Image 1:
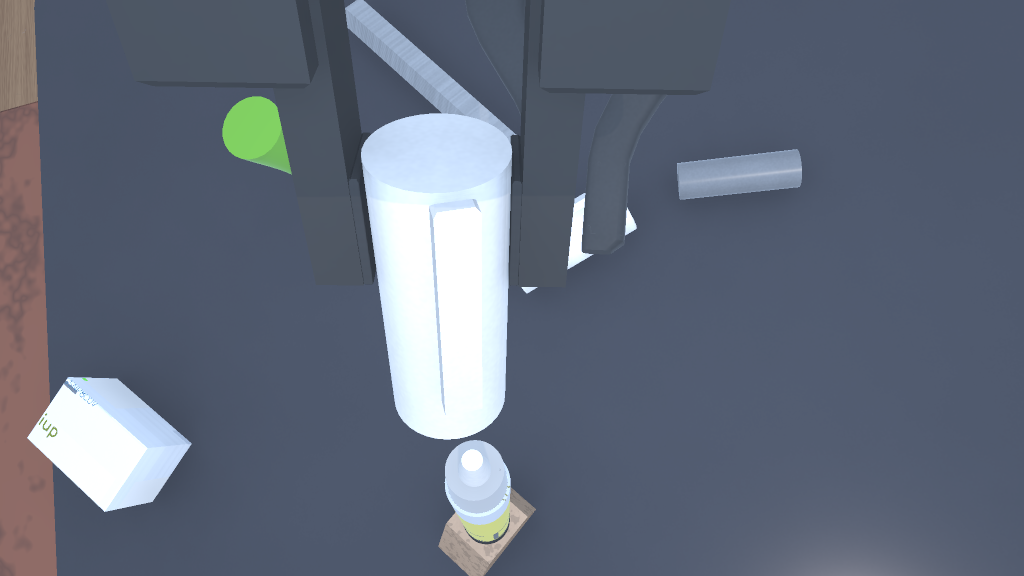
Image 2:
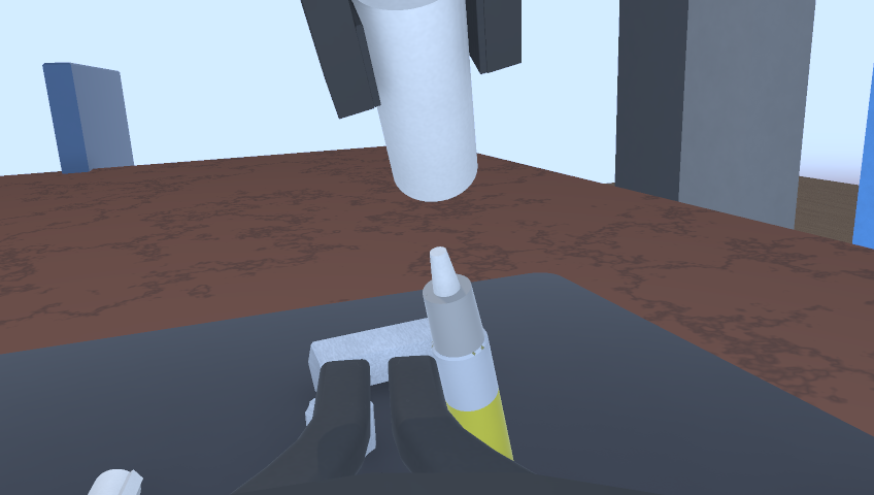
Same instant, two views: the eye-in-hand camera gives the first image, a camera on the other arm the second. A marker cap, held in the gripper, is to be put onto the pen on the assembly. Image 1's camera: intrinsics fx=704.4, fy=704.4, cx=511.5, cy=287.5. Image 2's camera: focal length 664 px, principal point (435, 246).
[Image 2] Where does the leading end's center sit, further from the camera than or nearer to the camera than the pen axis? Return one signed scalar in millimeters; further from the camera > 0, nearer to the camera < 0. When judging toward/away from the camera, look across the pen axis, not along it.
-5.5
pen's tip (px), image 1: (472, 460)
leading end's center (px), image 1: (450, 394)
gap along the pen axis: 22.2 mm
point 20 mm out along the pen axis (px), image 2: (418, 171)
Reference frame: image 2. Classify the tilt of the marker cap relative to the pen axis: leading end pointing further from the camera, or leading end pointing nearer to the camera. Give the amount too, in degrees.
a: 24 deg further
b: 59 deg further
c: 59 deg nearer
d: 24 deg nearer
a
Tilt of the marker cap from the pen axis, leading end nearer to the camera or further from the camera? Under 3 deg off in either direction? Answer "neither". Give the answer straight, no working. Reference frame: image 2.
further
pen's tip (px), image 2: (437, 251)
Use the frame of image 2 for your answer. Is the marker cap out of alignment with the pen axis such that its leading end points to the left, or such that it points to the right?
left
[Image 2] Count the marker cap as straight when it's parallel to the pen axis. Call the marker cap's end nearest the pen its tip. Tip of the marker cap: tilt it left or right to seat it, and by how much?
Right by 2°
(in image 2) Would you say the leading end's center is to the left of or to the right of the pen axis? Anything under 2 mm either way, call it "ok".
right
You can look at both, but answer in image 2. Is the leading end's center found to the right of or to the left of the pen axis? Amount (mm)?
right, 3.3 mm
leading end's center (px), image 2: (435, 169)
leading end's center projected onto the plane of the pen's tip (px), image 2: (455, 261)
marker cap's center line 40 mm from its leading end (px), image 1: (438, 171)
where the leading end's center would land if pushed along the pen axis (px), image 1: (459, 427)
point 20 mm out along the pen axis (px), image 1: (466, 436)
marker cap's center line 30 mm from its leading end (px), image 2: (416, 45)
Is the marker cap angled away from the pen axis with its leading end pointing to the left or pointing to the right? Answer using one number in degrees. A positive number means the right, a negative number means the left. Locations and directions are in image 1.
-1
